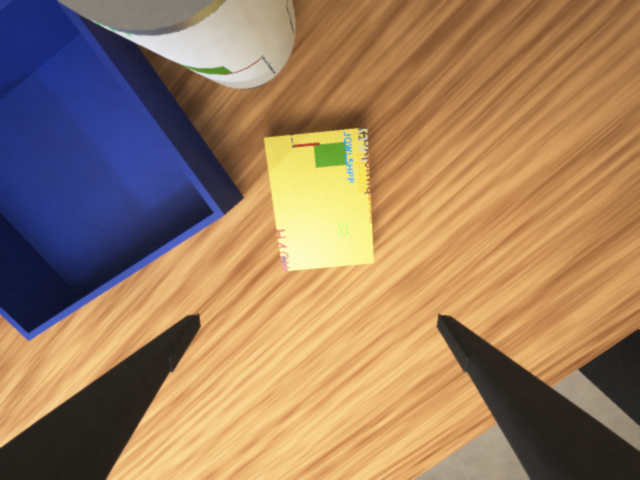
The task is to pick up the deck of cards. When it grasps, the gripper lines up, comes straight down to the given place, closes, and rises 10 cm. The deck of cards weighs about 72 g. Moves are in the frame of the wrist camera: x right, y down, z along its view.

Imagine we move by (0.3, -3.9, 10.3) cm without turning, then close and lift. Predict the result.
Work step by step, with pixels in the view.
Open fingertips: (262, 222) and (386, 222)
Their height above the table: 1.1 cm
Way in: clear.
The fingers overlap it by 0.6 cm from their tips.
Width at the pads: 6.1 cm
Once gripped, the pads press on it about 5° from head-on.
Weight: about 72 g
Center of mass: (321, 201), 1.4 cm horizontally from the middle of where it's gripped
The pads can hold that.
Answer: It's held firmly, and lifts cleanly.

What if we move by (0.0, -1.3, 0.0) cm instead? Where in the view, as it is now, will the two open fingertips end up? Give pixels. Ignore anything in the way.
(200, 282) and (437, 283)

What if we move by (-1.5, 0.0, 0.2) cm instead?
(161, 318) and (393, 318)

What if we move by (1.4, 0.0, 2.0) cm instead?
(252, 307) and (453, 308)

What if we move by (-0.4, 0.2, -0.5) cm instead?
(182, 330) and (430, 330)
